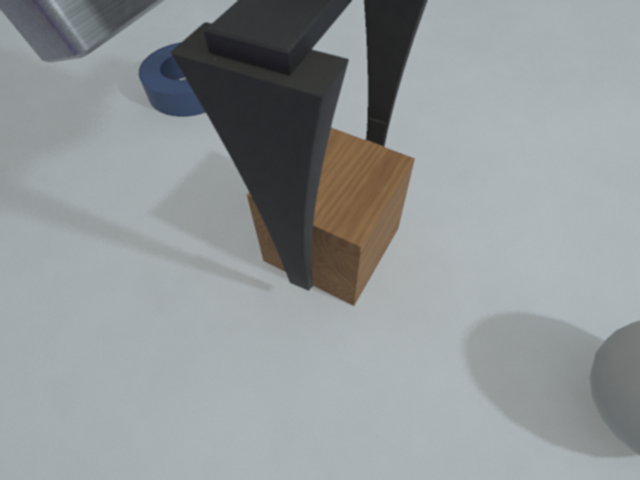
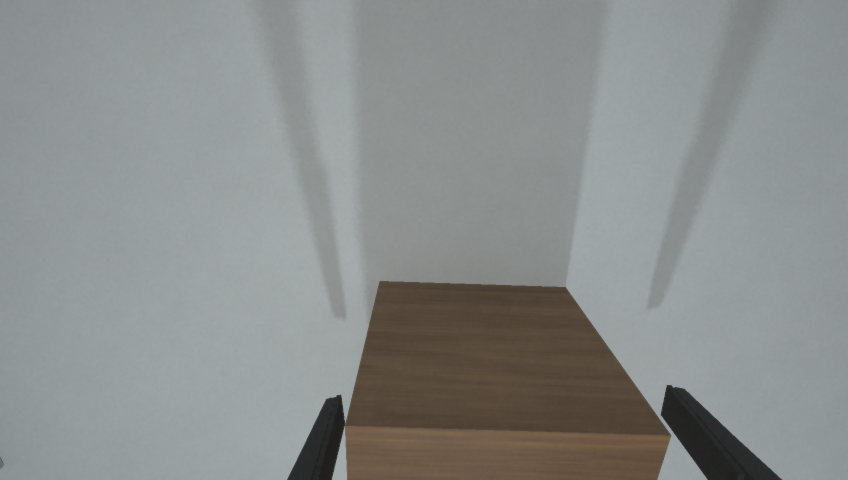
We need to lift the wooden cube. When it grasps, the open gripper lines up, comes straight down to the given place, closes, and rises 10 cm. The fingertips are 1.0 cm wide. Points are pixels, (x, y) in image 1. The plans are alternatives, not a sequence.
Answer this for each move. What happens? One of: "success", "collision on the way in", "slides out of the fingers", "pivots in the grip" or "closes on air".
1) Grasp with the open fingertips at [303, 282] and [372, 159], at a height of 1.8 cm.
success
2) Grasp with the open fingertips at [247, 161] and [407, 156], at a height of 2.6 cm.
slides out of the fingers
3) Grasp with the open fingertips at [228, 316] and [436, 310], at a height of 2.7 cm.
closes on air
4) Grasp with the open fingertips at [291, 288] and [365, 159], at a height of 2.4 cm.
success
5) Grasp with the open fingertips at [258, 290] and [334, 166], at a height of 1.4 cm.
success
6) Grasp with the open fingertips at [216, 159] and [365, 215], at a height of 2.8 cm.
collision on the way in
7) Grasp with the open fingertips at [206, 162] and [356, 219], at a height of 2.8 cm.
collision on the way in
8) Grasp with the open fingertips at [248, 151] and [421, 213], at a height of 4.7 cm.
success
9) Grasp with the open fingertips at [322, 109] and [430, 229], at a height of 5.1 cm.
slides out of the fingers
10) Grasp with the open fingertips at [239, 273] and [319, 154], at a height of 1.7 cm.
success
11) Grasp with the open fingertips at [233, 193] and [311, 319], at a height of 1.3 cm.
slides out of the fingers
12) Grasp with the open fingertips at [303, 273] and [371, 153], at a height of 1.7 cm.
success
